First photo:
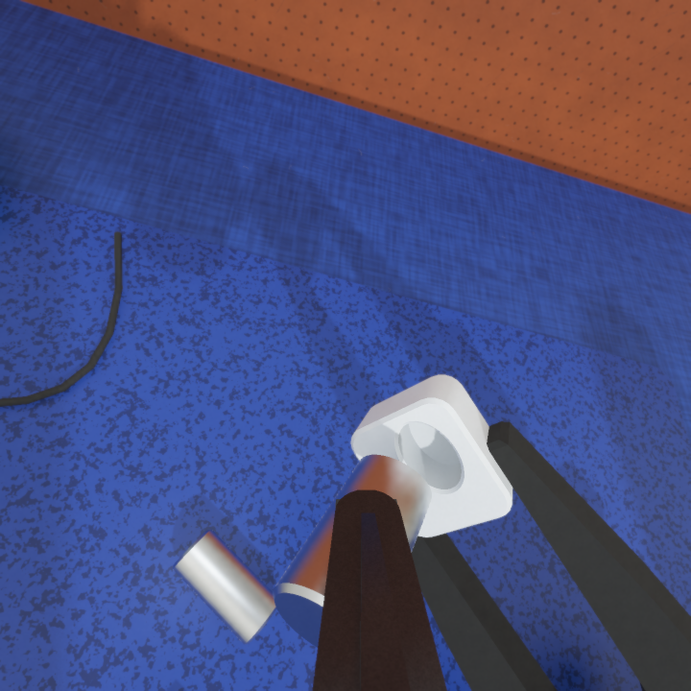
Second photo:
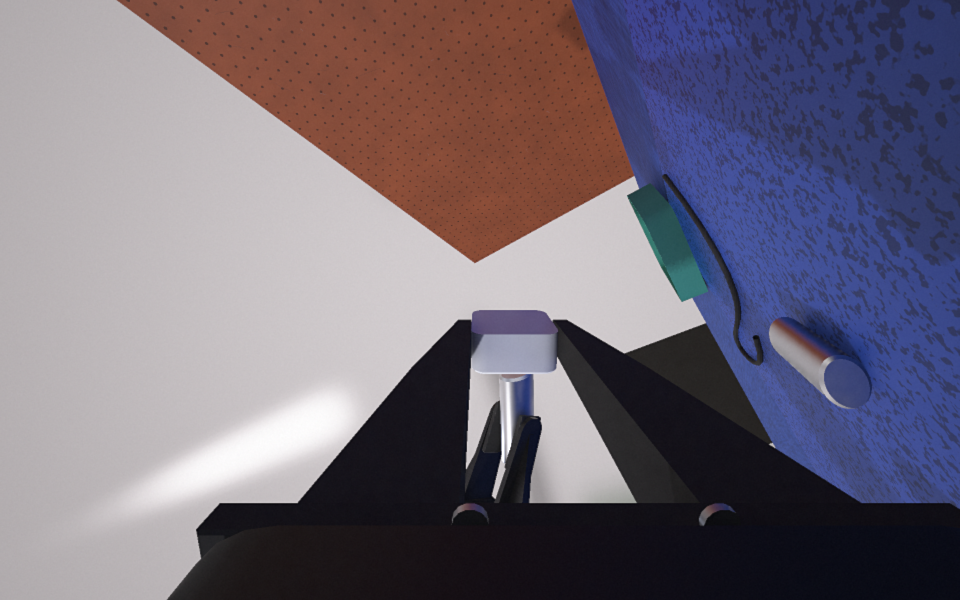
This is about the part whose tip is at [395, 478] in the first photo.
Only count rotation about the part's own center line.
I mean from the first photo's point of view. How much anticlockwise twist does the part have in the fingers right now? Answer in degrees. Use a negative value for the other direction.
-16

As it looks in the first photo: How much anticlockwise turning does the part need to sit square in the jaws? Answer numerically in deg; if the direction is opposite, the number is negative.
16

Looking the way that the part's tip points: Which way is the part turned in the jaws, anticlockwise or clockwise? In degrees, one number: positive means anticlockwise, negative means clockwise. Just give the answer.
-16
